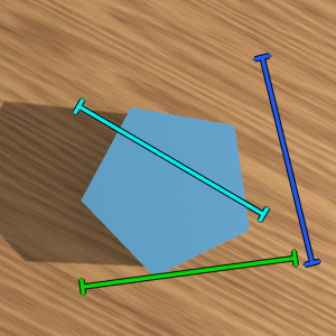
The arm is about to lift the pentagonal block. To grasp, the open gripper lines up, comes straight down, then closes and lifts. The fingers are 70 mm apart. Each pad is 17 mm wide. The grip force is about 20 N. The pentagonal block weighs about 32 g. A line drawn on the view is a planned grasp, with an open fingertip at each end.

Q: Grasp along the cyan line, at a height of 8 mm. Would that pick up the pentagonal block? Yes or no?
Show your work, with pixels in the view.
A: Open fingertips: (78, 106) and (263, 214)
Way in: clear.
The fingers overlap it by 12 mm from their tips.
Width at the pads: 49 mm
Once gripped, the pads press on it head-on.
Weight: about 32 g
Center of mass: (171, 187), 7 mm horizontally from the middle of where it's gripped
The pads can hold that.
Answer: Yes
